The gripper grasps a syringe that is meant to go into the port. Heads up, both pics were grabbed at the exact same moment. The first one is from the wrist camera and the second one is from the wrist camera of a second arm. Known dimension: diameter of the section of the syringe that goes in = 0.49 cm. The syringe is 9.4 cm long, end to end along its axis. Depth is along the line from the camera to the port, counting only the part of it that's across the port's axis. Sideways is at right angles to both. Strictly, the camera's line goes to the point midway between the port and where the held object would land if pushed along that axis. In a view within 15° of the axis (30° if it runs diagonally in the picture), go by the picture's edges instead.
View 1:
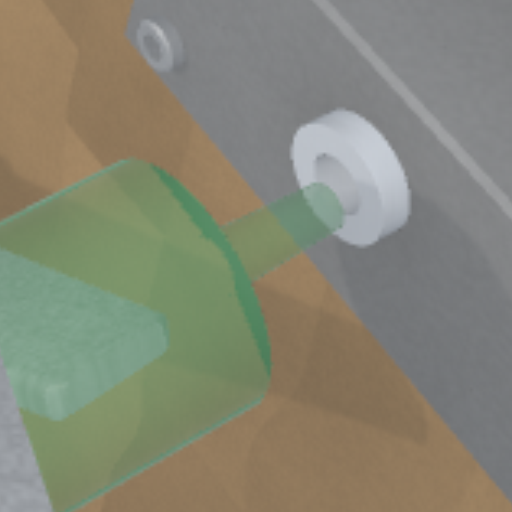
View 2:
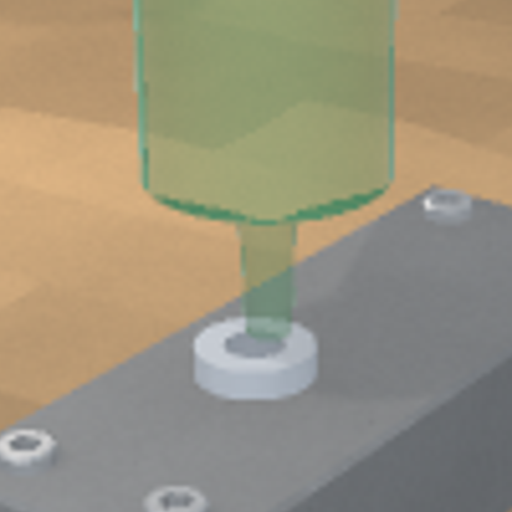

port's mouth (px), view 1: [336, 184]
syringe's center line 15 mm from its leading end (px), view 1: [170, 290]
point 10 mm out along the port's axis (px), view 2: [253, 234]
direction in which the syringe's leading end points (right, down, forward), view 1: [0.85, -0.38, 0.37]
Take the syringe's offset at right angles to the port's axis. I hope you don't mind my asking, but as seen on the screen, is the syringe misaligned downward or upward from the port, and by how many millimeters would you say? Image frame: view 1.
Downward, 1.0 mm
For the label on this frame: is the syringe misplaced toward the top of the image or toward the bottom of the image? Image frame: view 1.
Bottom
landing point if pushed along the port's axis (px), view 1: [339, 198]
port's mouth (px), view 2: [254, 344]
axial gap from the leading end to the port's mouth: 1.2 mm
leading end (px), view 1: [327, 205]
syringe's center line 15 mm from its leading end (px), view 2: [266, 162]
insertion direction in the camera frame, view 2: [0.01, 0.87, 0.49]
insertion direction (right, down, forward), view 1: [0.85, -0.38, 0.37]
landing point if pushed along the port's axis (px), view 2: [269, 343]
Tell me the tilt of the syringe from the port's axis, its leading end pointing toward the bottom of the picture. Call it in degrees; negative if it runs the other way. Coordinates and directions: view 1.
0
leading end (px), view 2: [268, 330]
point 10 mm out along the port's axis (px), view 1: [233, 240]
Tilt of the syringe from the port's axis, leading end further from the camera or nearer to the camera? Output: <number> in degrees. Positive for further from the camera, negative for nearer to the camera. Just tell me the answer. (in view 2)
0
